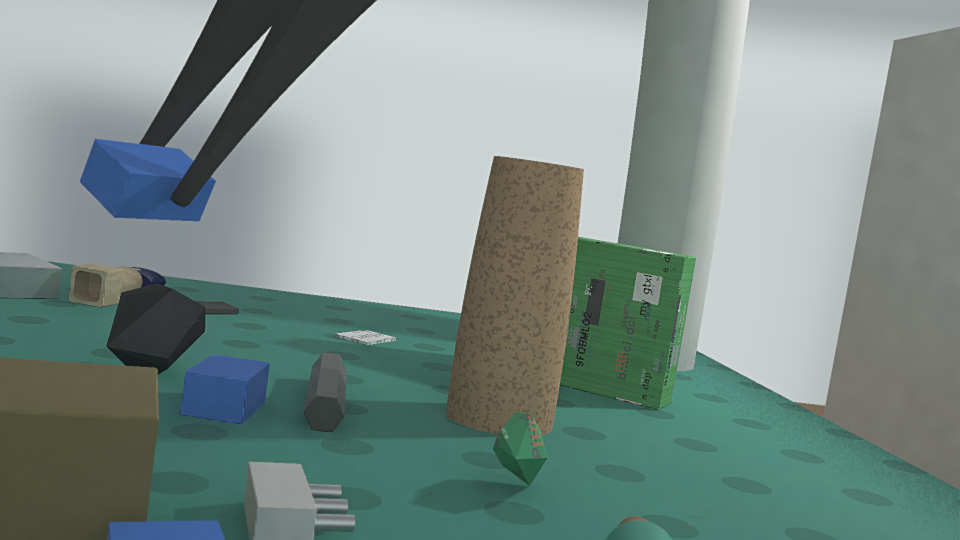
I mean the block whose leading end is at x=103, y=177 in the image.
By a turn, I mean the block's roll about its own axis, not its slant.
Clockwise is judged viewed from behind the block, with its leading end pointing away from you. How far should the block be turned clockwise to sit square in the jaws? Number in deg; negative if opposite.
16
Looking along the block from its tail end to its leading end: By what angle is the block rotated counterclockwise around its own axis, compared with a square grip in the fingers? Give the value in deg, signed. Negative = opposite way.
16
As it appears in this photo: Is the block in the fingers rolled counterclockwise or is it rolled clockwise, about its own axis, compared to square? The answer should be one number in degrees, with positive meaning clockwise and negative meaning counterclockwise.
16
